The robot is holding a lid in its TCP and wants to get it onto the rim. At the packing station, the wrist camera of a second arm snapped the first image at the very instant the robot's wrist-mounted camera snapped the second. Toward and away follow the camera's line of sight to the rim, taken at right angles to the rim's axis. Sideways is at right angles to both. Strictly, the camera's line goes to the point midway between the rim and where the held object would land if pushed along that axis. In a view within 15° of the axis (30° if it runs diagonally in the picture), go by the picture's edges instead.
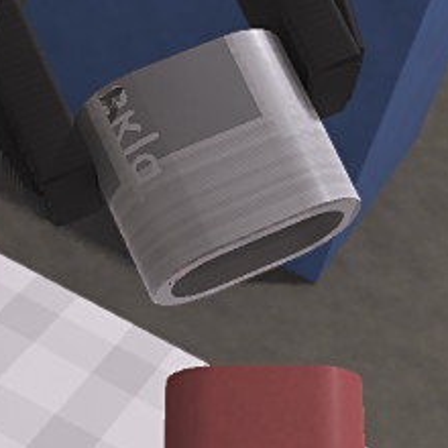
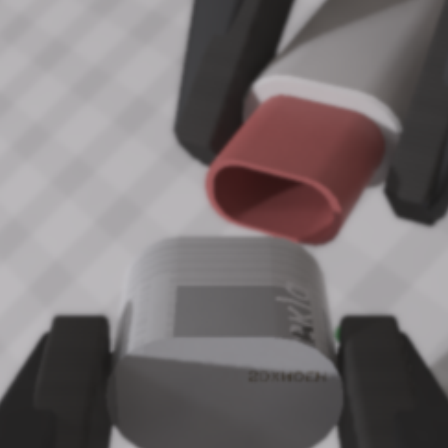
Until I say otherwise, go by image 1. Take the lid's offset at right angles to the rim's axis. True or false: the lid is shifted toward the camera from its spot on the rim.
False
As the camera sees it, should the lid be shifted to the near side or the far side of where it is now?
the near side
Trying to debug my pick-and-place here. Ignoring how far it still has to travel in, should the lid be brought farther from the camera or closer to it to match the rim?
Closer
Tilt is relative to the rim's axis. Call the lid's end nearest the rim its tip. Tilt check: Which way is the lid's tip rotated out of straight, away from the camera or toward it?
The tip is rotated 11° away from the camera.
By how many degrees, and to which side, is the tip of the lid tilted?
25° to the right
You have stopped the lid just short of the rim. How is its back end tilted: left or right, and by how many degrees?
Left, 25°
